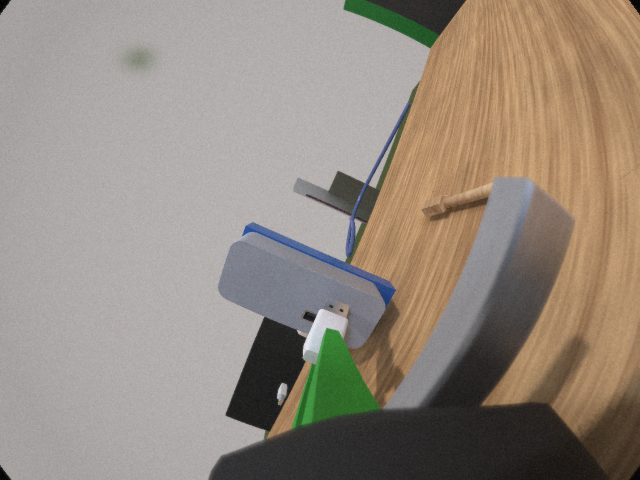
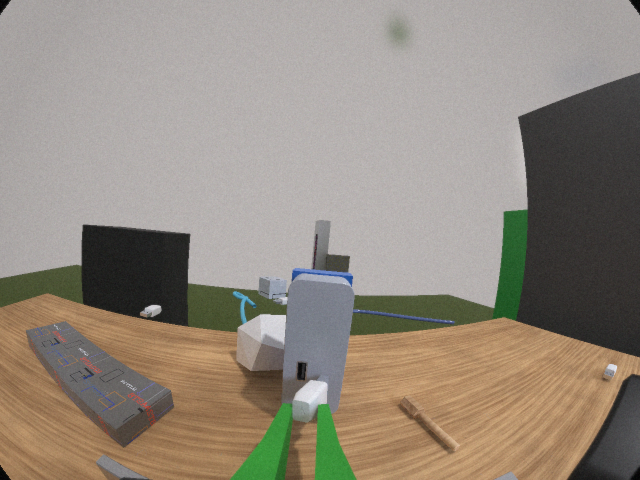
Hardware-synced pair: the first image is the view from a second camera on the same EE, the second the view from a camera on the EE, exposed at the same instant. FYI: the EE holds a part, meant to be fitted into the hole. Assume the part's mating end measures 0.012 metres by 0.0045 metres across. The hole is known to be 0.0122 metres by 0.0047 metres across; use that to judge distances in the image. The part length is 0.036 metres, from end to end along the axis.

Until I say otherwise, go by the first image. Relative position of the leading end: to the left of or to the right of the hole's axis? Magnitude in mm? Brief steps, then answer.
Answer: Leading end at x=337, y=304, hole at x=315, y=318
Gap along the axis ≈ 2.7 mm
Pushed straight in, it lands at x=337, y=301
Its miss has a component of 22.7 px right
Scale that way ≈ 1.94 px/mm
Offset = 22.7 / 1.94 = 11.7 mm
Answer: Right, 11.7 mm
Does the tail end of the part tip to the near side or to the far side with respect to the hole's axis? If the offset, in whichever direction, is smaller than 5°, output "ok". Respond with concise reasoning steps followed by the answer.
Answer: Leading end at x=337, y=304
10 mm back along its center line: x=332, y=317
If it were straight, that would be at x=338, y=313
The difference has a component of 3.9 px to the far side
At about 1.84 px/mm, that's 3.9 / 1.84 = 2.1 mm
Its tail end leans asin(2.1 / 10) = 12° that way, so its leading end points to the near side
Answer: Far side
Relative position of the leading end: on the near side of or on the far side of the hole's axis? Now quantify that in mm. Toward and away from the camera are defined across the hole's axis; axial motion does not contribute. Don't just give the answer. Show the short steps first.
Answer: The first image: leading end at x=337, y=304, hole at x=315, y=318
The second image: leading end at x=324, y=384, hole at x=301, y=371
Let g be the gap along the axis, d the offset away from the first image's camera, and s the offset to the right in the first image
s ≈ 11.7 mm
In the first image it looks -7.7 mm out along the axis: 0.51 g + 0.86 d - 0.08 s = -7.7
In the second image it looks 14.2 mm across the axis (right is positive): -0.86 d + 0.51 s = 14.2
Solving: g = 2.9 mm, d = -9.6 mm
Answer: Near side, 9.6 mm
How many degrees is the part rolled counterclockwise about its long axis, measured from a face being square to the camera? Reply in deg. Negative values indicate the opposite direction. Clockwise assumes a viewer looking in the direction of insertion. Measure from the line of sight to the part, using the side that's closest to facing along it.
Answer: -4
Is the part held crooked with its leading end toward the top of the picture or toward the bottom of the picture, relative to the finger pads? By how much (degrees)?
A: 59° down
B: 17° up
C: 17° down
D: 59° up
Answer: B
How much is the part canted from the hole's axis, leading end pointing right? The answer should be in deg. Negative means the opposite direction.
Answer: 16
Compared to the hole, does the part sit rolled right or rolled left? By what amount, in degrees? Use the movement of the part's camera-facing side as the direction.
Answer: Left, 6°
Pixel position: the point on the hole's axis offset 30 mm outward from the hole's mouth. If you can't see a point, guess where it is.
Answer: x=313, y=354
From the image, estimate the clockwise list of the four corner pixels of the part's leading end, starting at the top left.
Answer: x=327, y=296, x=350, y=305, x=347, y=311, x=325, y=302
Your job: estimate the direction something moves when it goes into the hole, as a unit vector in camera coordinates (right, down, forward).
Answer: [0.00, -0.21, 0.98]
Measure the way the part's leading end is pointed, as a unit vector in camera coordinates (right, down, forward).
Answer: [0.27, -0.42, 0.87]
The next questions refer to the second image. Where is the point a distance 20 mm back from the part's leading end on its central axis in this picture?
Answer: x=312, y=398
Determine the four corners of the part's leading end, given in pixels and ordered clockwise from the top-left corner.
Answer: x=321, y=374, x=328, y=375, x=328, y=394, x=320, y=393
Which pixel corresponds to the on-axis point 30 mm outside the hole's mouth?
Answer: x=296, y=402
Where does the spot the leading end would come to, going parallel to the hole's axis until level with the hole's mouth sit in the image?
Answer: x=324, y=382
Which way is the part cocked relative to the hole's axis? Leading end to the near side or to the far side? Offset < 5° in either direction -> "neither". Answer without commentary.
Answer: Far side
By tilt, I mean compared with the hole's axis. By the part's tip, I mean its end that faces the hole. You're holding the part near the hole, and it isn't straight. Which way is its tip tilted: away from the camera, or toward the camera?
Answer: away
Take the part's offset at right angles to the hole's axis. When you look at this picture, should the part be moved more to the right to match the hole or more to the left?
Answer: left
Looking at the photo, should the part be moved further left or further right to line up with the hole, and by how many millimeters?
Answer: Further left, 13.7 mm
